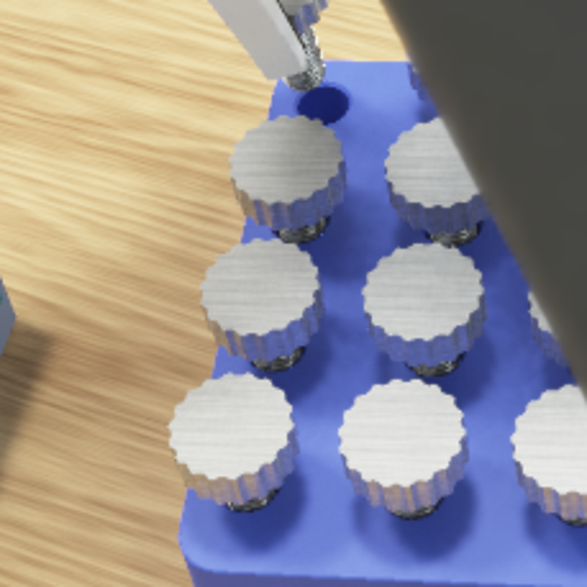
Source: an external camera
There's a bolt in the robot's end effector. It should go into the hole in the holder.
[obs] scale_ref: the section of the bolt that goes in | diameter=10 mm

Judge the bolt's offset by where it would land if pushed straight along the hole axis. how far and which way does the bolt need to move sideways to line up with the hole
2.6 mm right
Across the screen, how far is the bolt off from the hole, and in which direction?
2.6 mm to the left
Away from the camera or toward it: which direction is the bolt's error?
Away from the camera.
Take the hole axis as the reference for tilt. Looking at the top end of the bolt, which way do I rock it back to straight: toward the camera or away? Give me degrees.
Away from the camera, 15°
